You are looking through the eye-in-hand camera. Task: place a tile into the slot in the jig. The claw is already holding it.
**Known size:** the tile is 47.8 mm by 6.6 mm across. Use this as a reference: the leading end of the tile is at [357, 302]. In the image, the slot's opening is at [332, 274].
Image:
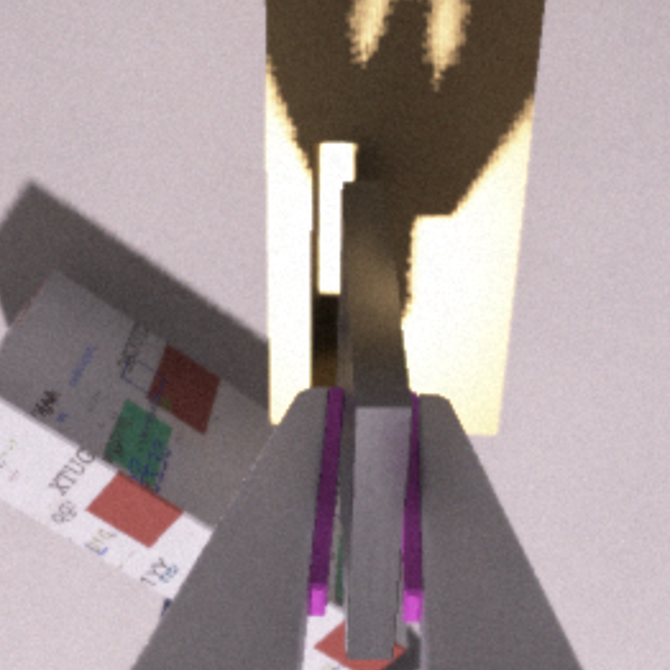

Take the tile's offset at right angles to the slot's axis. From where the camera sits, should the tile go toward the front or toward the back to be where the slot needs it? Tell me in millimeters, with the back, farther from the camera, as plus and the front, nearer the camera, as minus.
-1.4 mm
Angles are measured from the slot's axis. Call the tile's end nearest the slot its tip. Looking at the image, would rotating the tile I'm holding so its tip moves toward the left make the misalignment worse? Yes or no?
Yes
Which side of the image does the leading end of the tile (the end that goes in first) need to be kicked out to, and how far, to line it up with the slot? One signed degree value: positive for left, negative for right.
-5.4°
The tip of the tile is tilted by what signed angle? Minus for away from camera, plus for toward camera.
+6.3°
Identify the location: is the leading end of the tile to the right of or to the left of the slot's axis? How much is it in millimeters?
4.8 mm right
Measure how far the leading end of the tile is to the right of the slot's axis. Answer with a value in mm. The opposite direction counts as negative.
4.8
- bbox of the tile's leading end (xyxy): [336, 179, 383, 407]
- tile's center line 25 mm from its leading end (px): [365, 405]
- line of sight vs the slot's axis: 29.2°
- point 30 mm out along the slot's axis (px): [319, 373]
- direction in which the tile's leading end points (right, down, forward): [-0.01, -0.56, 0.83]
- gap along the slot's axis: 6.1 mm
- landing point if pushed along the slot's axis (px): [359, 284]
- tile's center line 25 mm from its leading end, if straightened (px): [351, 389]
